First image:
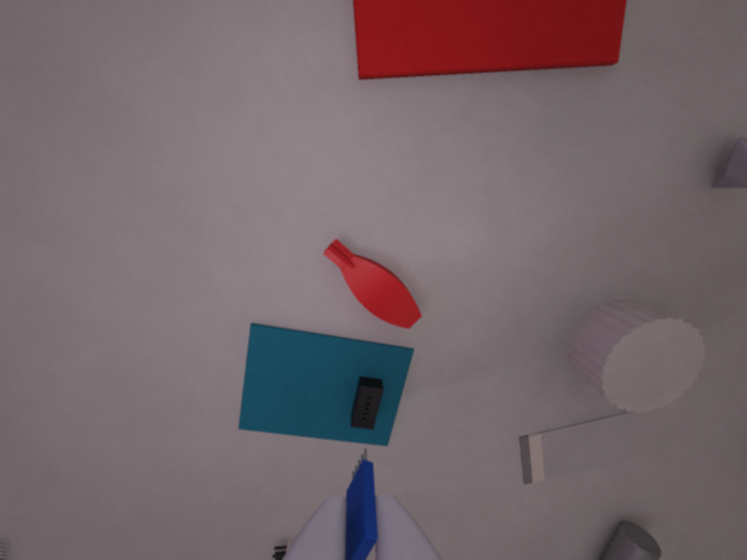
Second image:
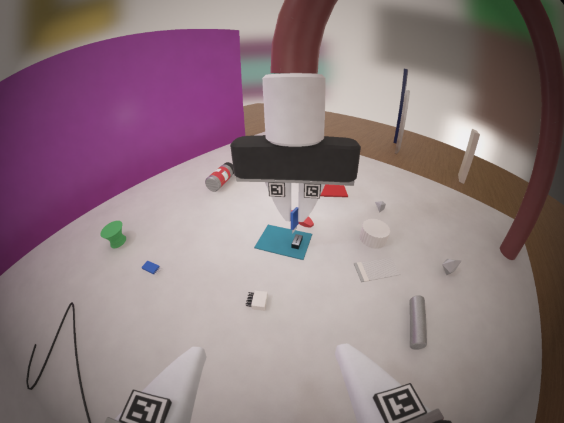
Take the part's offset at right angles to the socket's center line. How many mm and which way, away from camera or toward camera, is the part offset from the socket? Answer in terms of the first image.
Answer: 5.5 mm away from the camera.
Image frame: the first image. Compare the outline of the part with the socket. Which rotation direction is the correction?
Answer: Counterclockwise
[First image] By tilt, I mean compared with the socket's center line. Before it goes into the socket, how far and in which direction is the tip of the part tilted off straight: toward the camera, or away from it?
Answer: 2° away from the camera
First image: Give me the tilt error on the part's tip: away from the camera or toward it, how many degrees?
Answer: Away from the camera, 2°
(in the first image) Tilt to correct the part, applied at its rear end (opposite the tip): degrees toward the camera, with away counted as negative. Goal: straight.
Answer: -2°
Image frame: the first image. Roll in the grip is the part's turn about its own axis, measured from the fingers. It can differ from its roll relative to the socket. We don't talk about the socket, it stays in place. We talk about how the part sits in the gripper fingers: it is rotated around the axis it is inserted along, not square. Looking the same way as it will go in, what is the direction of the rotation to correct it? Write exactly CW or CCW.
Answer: CCW
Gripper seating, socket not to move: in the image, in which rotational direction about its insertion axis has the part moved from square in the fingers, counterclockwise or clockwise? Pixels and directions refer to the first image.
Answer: Clockwise
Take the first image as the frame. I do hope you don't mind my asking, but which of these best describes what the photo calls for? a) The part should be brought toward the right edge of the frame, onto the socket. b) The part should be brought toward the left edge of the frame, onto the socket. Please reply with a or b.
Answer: a
